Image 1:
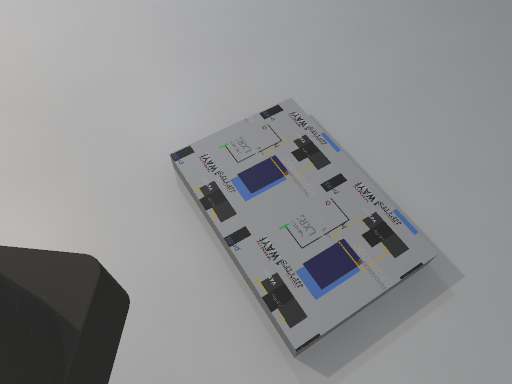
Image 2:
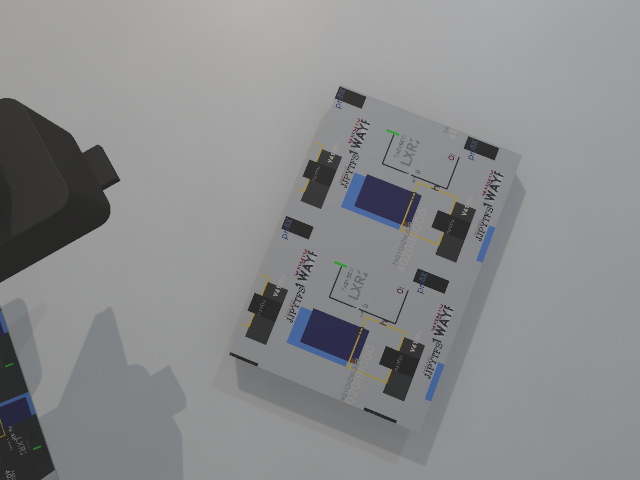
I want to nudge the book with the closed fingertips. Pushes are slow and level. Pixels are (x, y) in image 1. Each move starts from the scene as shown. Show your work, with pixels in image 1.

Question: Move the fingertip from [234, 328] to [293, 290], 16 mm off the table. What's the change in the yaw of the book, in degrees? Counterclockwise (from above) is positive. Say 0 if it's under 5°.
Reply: Center of mass: [292, 206]
Looking along the push, its line passes 62 mm right of the center of mass.
Pushing on the right turns it counterclockwise.
Answer: 11

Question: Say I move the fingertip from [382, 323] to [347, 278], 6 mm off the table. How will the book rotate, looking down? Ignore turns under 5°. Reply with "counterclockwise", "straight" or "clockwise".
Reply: Center of mass: [292, 206]
Looking along the push, its line passes 1 mm right of the center of mass.
That leaves almost no lever to turn it.
Answer: straight

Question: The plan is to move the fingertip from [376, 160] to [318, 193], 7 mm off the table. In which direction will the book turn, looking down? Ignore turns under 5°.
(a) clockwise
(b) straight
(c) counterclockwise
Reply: Center of mass: [292, 206]
The line of the push goes through the center of mass.
That leaves almost no lever to turn it.
Answer: b

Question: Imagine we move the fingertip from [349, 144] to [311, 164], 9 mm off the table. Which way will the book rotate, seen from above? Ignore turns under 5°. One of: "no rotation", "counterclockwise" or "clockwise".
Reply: Center of mass: [292, 206]
Looking along the push, its line passes 28 mm right of the center of mass.
Pushing on the right turns it counterclockwise.
Answer: counterclockwise

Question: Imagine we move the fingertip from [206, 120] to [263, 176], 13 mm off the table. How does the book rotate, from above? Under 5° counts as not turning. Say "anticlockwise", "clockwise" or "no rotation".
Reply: Center of mass: [292, 206]
The line of the push goes through the center of mass.
That leaves almost no lever to turn it.
Answer: no rotation
